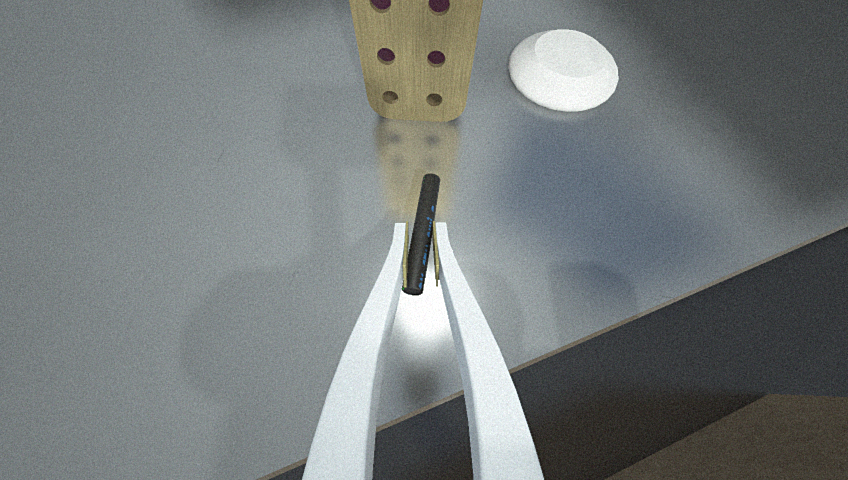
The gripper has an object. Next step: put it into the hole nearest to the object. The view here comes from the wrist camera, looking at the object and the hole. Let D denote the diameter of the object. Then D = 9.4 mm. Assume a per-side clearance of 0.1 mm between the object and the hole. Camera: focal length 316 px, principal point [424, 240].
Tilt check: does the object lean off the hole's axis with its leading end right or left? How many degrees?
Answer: right, 5 degrees
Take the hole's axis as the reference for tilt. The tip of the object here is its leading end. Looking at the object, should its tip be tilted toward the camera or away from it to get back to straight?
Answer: toward
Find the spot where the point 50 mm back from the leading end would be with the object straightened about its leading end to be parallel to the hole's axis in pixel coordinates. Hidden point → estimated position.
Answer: [426, 269]
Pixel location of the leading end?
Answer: [431, 179]
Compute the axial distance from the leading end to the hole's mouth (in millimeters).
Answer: 56.5 mm
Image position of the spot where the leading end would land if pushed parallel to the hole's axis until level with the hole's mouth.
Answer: [436, 99]
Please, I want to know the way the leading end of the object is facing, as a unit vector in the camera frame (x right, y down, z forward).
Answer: [0.14, -0.84, 0.52]
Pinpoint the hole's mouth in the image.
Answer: [434, 99]
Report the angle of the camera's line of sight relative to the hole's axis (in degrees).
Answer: 42 degrees
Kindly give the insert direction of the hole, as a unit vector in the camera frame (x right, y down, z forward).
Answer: [0.06, -0.91, 0.40]
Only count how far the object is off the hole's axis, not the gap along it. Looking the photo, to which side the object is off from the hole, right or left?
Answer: Right
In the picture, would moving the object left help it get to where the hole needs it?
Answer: Yes
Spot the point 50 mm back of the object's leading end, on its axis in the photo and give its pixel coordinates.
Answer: [417, 262]
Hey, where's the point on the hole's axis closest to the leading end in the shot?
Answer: [428, 178]
